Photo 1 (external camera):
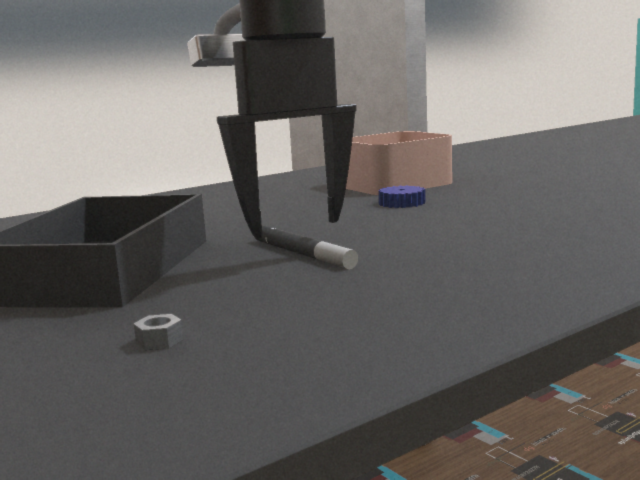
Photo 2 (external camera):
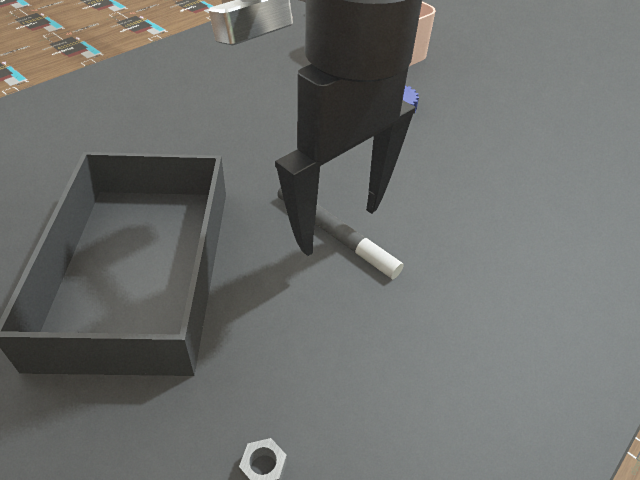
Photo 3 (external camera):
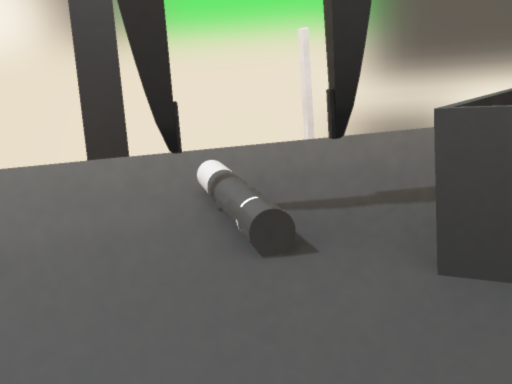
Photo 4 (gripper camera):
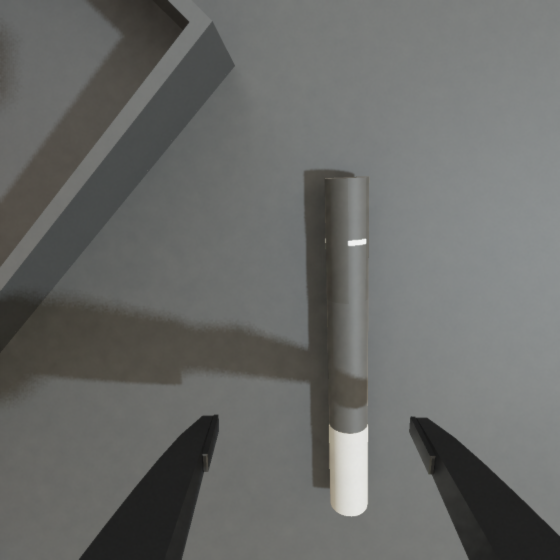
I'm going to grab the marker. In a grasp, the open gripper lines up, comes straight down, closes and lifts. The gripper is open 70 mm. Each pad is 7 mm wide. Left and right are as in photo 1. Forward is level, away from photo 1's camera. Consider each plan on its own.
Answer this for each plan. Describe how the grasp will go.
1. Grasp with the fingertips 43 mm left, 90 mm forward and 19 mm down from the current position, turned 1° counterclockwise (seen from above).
The fingers miss it, and close on air.
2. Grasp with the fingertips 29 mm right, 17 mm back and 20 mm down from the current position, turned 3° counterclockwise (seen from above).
It's held firmly, and lifts cleanly.
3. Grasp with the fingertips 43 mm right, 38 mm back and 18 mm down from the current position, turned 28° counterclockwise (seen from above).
It slips out as the fingers close.
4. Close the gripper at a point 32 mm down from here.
A finger hits the table on the way in.
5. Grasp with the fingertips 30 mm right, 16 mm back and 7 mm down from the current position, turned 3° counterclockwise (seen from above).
The fingers miss it, and close on air.
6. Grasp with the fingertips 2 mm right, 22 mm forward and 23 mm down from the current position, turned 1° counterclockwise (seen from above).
It's held firmly, and lifts cleanly.
